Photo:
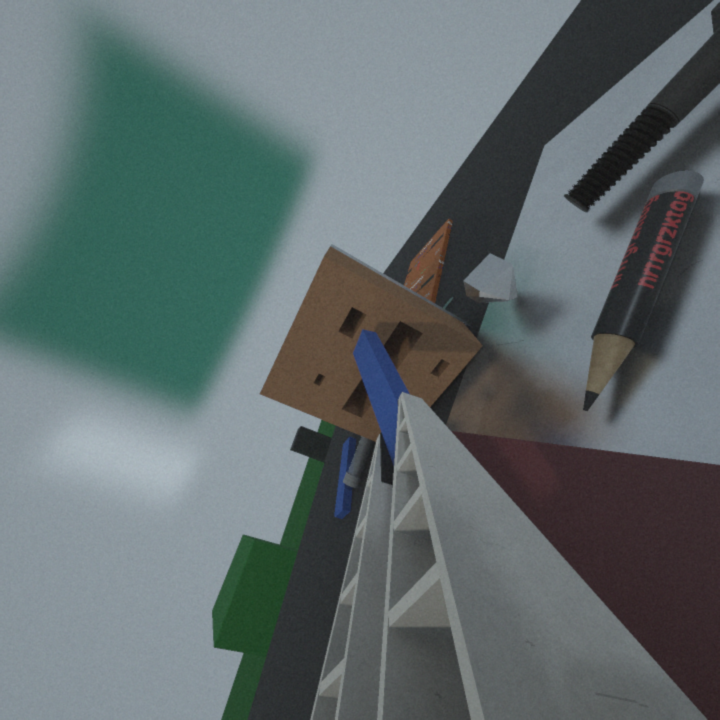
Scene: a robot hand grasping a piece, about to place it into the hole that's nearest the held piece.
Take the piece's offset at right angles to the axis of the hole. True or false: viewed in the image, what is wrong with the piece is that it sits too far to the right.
True

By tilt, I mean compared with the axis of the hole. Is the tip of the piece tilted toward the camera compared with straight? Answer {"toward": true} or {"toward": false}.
{"toward": true}

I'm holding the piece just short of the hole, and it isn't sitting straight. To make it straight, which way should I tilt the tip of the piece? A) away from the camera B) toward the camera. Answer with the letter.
A

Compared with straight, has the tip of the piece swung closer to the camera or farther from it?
closer

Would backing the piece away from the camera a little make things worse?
Yes

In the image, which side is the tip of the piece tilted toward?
Left

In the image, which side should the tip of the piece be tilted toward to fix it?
Right

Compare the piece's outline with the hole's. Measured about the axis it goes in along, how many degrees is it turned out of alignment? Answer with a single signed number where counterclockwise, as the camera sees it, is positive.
+9 degrees
